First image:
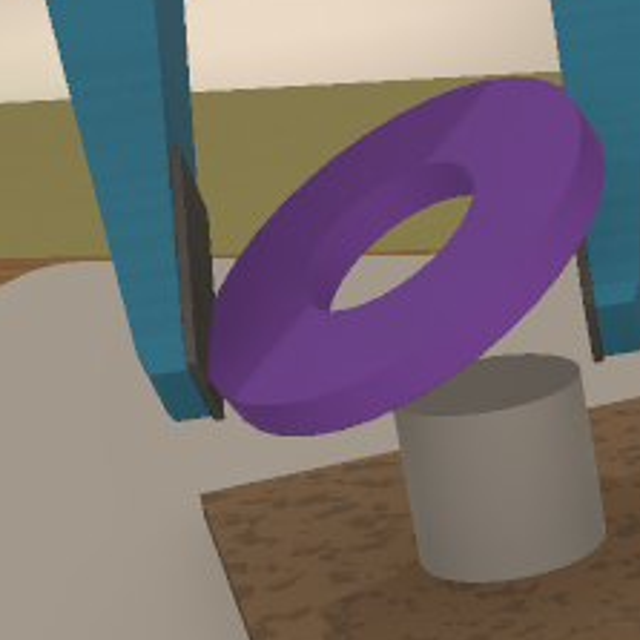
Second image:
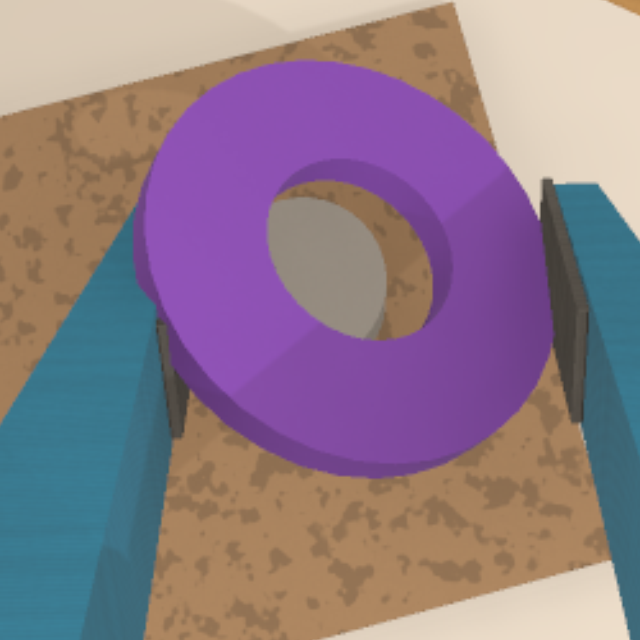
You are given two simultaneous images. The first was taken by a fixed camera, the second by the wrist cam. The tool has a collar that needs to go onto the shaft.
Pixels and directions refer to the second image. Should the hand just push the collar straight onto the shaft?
Not yet. Swing the collar's back end 23.7° left and 17.3° down in the image, pivoting on its leading end. Shift the collar 6.2 mm left. Then guide it straight on.
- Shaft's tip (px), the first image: x=485, y=384
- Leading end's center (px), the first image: x=413, y=268
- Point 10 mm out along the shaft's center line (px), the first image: x=472, y=304
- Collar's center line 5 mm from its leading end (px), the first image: x=389, y=239
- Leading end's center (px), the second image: x=344, y=266
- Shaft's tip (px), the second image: x=301, y=280
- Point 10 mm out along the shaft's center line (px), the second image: x=297, y=269
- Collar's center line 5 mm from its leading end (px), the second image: x=360, y=248
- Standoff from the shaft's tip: 15.2 mm
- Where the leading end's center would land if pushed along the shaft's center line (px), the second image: x=347, y=284
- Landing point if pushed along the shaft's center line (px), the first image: x=435, y=390
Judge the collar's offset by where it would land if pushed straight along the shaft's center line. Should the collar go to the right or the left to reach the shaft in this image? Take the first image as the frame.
The right
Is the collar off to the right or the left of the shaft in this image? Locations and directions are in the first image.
The left
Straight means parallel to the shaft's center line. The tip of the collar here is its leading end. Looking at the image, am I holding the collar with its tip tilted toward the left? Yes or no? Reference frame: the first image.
No
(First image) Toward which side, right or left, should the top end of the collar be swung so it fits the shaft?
right
